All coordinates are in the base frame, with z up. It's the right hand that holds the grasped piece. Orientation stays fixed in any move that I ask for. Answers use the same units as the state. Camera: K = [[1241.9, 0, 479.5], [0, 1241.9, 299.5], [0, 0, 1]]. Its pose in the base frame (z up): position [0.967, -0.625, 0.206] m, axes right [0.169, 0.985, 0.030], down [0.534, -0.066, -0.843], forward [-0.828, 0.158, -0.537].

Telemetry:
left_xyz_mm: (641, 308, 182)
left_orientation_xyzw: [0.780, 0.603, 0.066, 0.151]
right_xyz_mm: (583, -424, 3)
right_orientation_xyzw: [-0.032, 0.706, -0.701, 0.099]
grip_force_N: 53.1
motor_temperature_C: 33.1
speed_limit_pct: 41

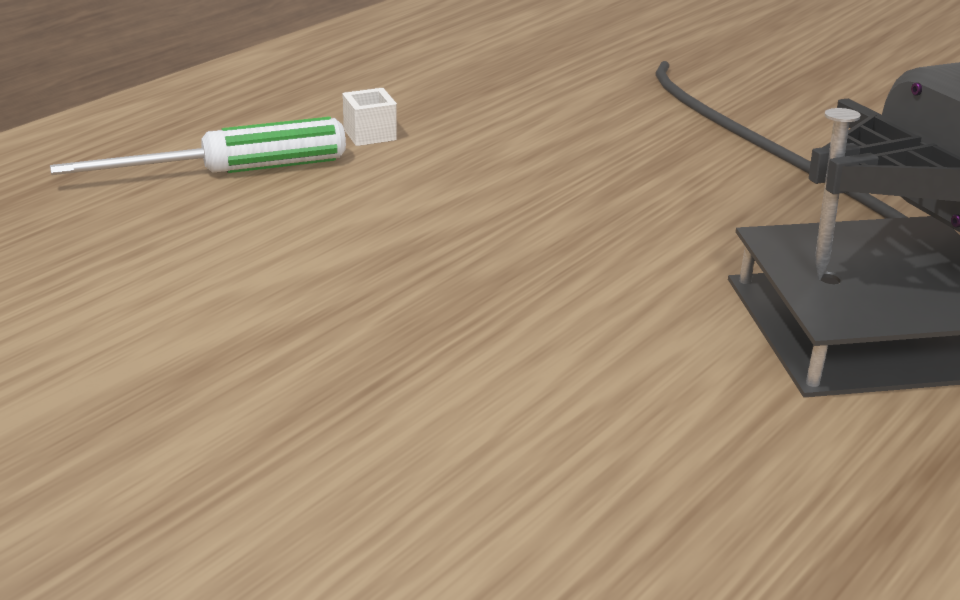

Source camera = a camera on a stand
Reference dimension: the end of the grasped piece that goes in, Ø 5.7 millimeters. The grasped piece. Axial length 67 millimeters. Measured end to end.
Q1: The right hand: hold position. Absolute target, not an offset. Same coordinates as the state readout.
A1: (583, -424, 3)
